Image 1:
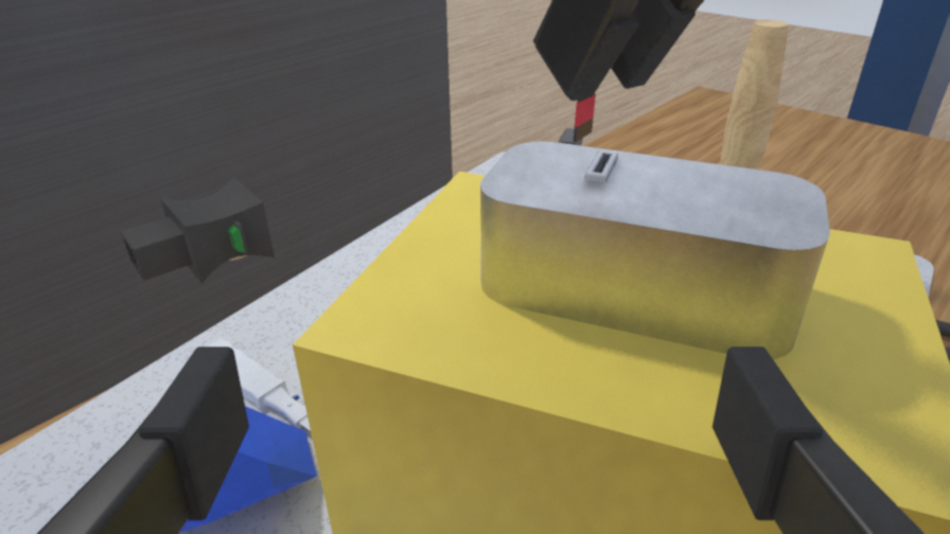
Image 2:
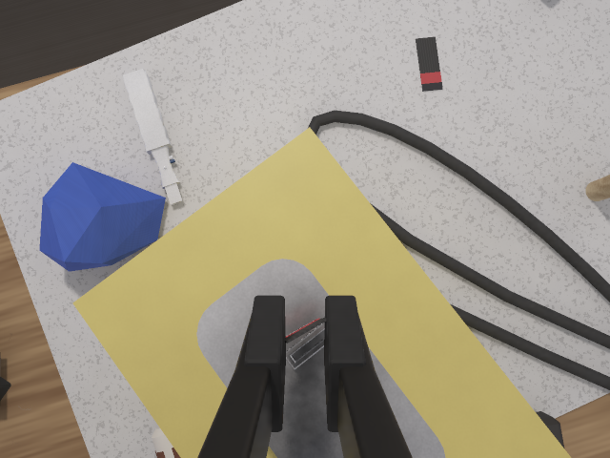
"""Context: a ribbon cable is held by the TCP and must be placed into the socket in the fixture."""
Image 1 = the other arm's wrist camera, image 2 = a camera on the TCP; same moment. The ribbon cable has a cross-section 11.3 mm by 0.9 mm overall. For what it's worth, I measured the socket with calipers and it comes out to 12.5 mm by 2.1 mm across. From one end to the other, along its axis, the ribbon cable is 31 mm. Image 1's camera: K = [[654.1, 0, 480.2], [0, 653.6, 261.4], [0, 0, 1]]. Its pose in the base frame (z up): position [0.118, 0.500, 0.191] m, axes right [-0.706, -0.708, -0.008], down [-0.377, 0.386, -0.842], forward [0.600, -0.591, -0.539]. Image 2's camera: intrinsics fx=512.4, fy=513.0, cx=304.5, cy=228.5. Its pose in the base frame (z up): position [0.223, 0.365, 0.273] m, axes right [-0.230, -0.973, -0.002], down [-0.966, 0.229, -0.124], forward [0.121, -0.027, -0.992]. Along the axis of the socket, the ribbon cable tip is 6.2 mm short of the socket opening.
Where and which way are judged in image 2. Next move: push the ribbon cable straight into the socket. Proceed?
No. Tilt the ribbon cable's back end 5 degrees left and 4 degrees down in the image, pivoting on its tip. Turn it 8 degrees counterclockwise, as seen from its back end. Shift the ribbon cable 3.3 mm right and 4.6 mm down in the image. Then guide it straight in.
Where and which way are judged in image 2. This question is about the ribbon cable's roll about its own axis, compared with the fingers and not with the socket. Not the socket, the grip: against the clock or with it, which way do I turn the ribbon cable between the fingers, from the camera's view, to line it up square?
with
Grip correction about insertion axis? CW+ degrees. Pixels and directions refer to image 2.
+29°
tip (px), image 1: (582, 137)
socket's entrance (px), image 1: (602, 162)
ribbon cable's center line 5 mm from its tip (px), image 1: (584, 117)
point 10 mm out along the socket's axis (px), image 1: (605, 126)
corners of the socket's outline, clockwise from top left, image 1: (603, 153), (611, 154), (601, 172), (592, 171)
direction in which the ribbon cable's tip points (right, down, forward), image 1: [-0.03, 0.90, 0.44]
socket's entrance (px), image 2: (310, 345)
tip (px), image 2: (298, 330)
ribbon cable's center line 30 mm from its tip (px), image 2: (308, 329)
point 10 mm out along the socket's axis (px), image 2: (310, 348)
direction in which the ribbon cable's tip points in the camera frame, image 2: [-0.09, 0.20, 0.98]
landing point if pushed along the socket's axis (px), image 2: (299, 328)
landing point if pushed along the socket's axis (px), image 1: (580, 159)
